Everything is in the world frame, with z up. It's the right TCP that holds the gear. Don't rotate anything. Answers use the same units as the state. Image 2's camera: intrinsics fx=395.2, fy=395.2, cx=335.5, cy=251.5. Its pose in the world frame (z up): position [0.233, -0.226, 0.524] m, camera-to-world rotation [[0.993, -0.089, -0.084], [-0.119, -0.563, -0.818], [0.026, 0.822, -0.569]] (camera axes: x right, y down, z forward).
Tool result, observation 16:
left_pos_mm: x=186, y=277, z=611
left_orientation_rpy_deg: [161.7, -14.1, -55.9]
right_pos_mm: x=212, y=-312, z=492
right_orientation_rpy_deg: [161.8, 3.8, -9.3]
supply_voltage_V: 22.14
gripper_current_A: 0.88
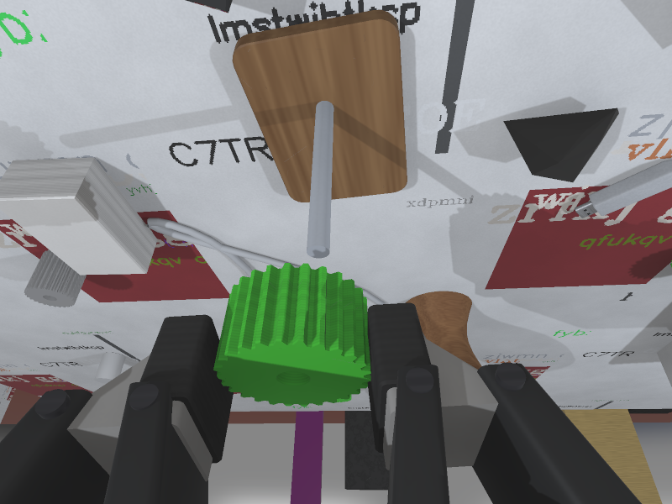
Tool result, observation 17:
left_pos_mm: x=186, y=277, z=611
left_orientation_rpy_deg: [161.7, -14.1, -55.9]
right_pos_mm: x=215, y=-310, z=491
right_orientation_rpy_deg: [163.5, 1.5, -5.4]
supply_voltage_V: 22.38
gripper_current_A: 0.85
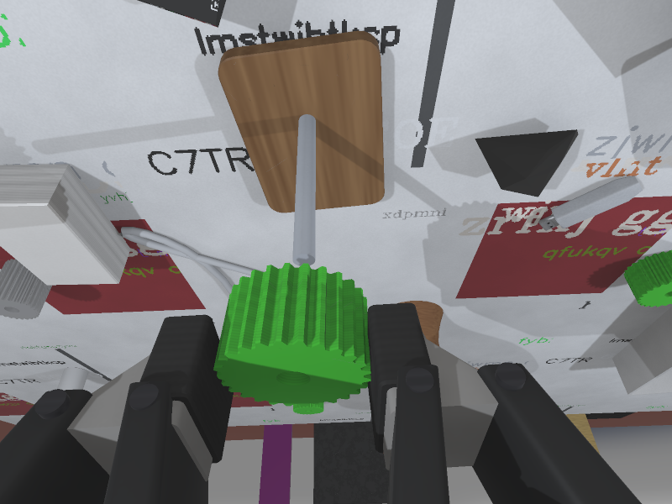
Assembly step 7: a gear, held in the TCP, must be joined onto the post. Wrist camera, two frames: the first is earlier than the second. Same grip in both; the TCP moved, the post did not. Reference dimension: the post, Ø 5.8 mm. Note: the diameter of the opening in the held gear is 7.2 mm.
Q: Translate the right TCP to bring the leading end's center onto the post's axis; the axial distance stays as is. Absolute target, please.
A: x=216, y=-310, z=491

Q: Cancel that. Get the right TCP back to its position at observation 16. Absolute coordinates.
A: x=212, y=-312, z=492

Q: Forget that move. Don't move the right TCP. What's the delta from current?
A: x=0, y=0, z=0
